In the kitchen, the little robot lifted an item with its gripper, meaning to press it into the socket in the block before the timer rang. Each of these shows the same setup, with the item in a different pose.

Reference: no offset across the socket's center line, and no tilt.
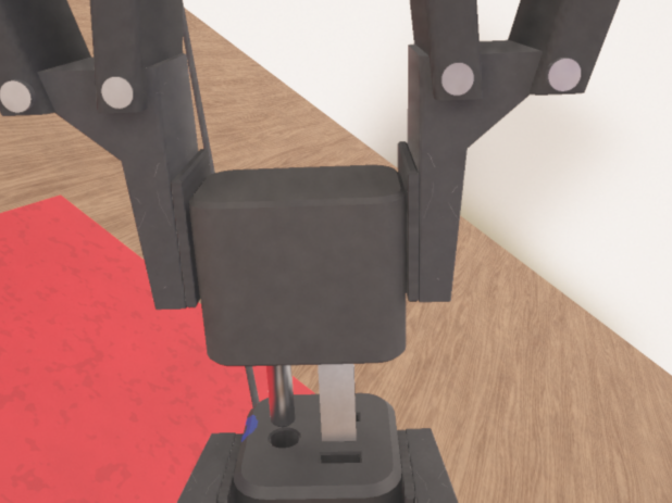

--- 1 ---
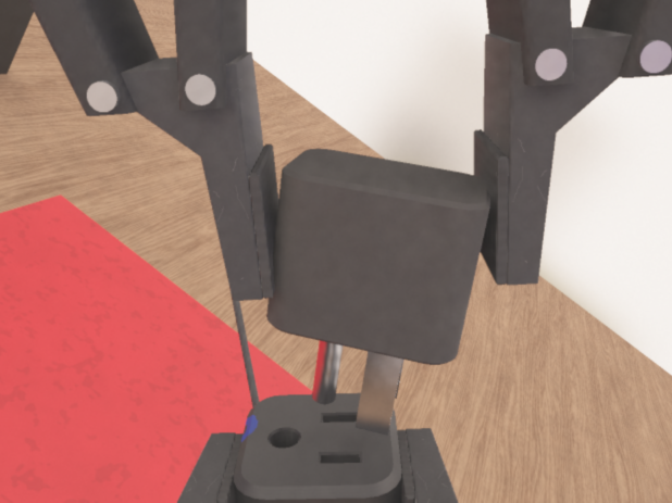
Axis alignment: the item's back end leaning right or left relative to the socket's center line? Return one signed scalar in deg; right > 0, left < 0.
10
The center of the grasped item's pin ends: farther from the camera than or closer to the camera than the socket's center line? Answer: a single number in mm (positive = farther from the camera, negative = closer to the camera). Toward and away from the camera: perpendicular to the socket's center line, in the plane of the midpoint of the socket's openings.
3
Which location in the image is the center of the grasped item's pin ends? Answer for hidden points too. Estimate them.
(351, 405)
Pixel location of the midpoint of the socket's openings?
(314, 436)
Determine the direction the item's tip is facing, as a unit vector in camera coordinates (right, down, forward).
[-0.12, 0.93, 0.35]
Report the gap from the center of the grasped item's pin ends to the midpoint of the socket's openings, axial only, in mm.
4 mm

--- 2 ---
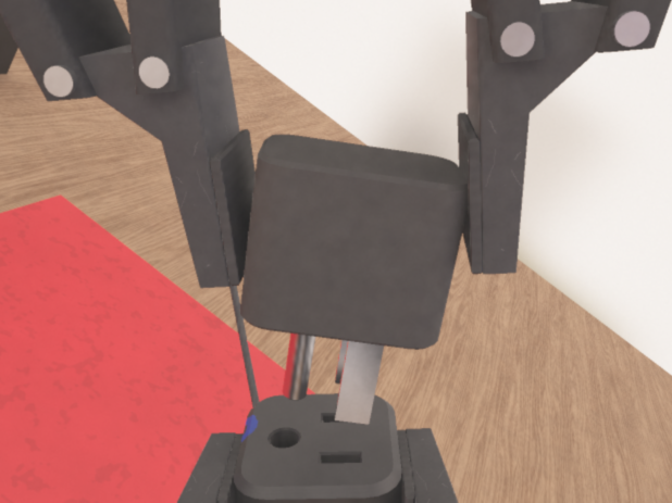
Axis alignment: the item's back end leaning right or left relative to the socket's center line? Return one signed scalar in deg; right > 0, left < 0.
11
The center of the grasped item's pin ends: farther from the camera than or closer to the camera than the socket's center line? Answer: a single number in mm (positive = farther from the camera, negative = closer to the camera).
1
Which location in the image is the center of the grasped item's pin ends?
(324, 398)
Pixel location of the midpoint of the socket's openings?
(314, 436)
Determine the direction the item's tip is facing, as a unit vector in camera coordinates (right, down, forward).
[-0.15, 0.93, 0.34]
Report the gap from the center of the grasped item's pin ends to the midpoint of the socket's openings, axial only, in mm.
8 mm

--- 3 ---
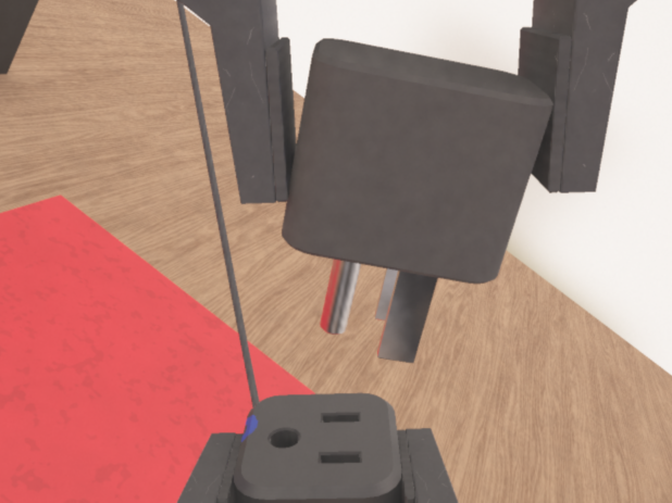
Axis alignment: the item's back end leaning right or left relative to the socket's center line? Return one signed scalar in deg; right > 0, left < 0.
13
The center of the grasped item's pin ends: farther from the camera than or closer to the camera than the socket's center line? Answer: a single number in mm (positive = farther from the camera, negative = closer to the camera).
-4
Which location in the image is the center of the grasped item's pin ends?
(364, 334)
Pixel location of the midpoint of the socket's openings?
(314, 436)
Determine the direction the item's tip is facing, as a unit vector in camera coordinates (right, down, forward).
[-0.18, 0.89, 0.41]
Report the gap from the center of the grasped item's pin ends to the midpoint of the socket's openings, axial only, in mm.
24 mm

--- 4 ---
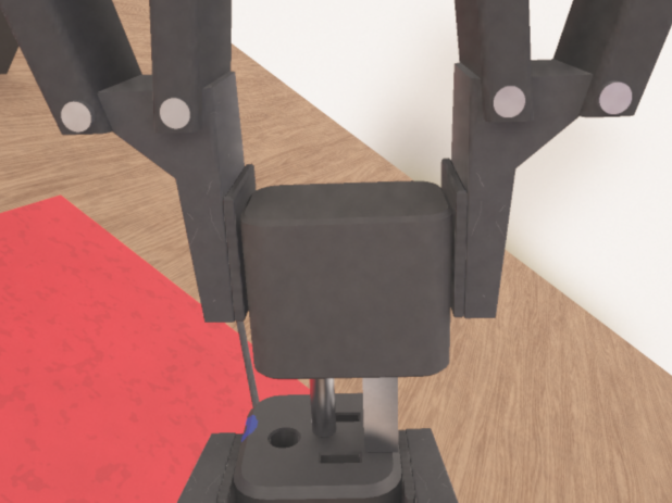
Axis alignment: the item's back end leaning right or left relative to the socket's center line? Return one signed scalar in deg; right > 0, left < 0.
0
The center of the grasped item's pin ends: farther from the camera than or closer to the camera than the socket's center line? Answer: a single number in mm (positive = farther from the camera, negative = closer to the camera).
1
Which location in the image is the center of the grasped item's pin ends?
(354, 431)
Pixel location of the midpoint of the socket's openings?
(314, 436)
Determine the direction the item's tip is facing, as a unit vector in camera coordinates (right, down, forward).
[0.04, 0.94, 0.35]
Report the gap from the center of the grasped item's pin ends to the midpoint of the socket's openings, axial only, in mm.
0 mm

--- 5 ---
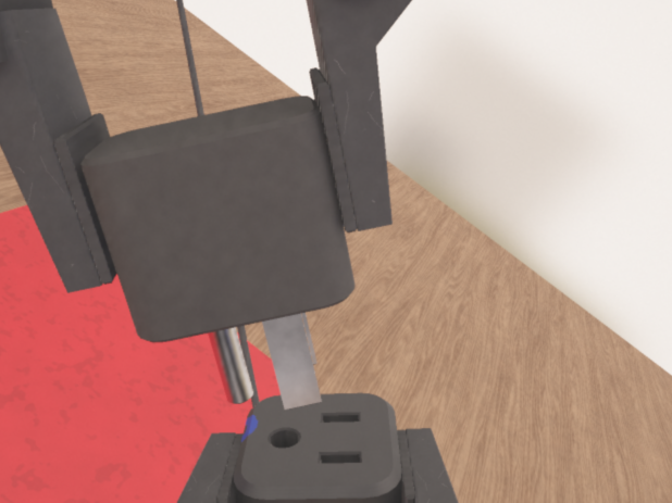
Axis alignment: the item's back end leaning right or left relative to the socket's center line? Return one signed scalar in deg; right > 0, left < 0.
-9
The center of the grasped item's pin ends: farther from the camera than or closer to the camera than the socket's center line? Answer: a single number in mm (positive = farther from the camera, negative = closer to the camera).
-8
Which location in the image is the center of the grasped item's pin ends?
(273, 390)
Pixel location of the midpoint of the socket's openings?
(314, 436)
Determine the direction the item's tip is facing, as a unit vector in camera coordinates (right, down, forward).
[0.19, 0.92, 0.35]
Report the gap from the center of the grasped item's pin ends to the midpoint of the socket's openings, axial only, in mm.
16 mm
